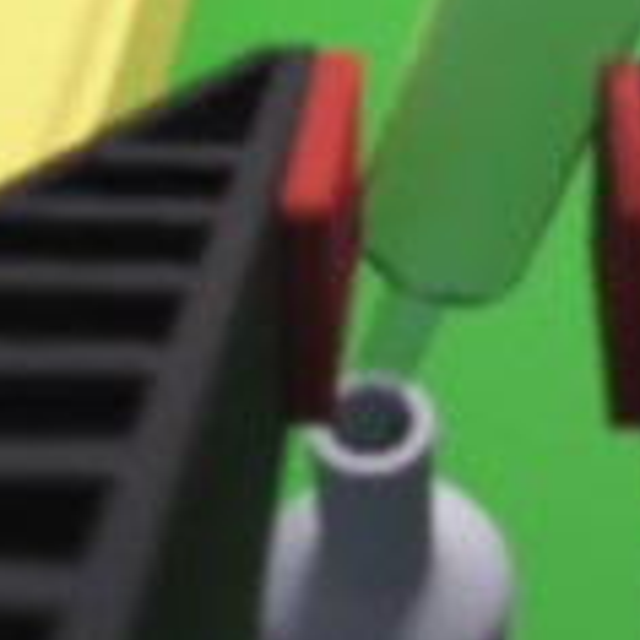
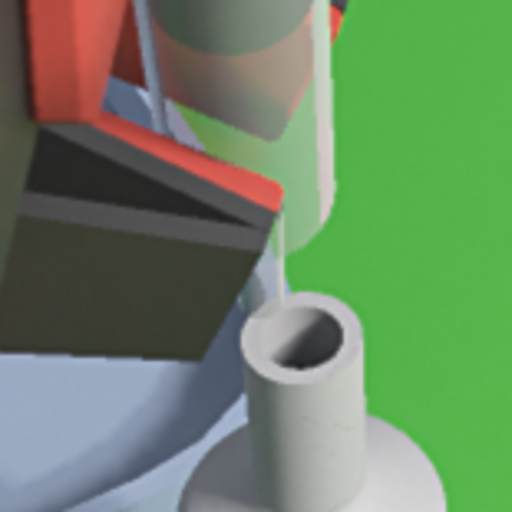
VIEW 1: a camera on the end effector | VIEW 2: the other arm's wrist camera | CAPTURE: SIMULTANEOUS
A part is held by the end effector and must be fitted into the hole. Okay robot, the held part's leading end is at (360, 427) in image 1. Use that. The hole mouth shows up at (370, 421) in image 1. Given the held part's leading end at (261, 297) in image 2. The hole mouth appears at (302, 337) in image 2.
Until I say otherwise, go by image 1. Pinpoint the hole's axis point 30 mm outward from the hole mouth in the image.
(354, 112)
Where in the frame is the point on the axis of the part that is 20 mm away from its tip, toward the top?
(447, 223)
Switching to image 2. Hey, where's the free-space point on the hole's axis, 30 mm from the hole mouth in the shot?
(286, 46)
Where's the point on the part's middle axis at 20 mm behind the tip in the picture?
(249, 178)
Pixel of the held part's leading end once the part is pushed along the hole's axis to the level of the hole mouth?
(263, 327)
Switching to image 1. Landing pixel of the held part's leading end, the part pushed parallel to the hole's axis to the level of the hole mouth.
(361, 456)
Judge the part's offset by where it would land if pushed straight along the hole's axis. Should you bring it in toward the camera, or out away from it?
Out away from it
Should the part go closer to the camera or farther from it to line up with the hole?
Farther
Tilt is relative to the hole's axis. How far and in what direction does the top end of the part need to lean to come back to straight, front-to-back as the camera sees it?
3° toward the camera
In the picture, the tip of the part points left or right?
left
